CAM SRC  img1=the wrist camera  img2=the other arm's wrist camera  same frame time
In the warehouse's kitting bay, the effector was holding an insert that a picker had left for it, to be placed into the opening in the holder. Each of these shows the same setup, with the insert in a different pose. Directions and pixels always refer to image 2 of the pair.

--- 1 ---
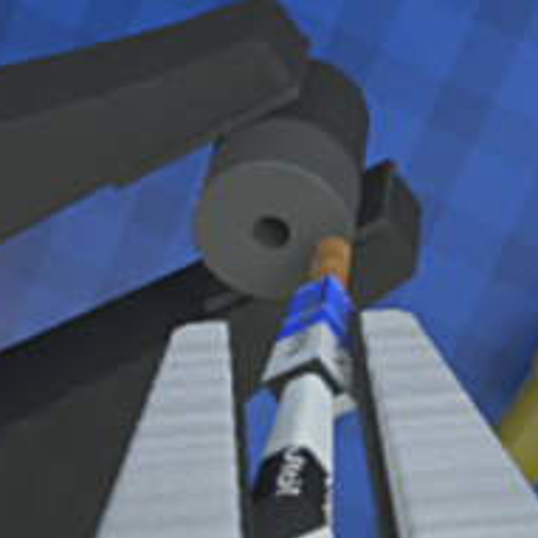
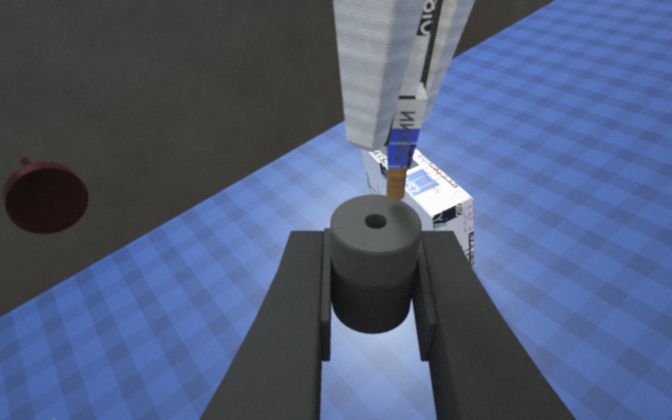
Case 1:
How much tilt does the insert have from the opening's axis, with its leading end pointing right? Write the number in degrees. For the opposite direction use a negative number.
0

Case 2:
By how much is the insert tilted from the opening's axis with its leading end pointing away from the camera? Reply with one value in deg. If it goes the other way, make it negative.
0
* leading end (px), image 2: (395, 194)

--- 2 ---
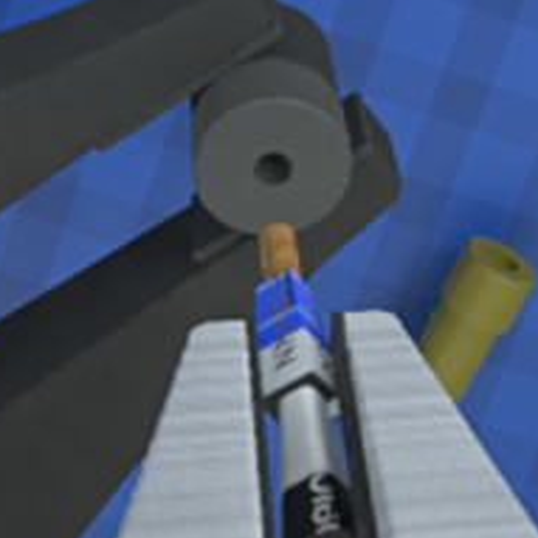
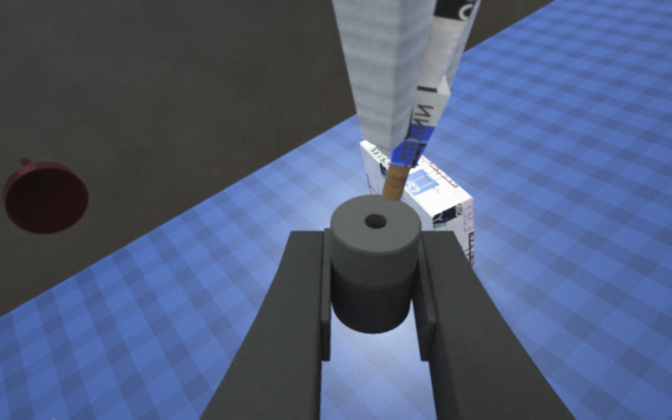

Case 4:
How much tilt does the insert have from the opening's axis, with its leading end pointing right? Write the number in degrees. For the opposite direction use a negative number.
-9

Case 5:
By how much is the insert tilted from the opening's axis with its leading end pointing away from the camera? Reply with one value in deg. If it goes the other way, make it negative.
2
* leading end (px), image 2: (391, 194)
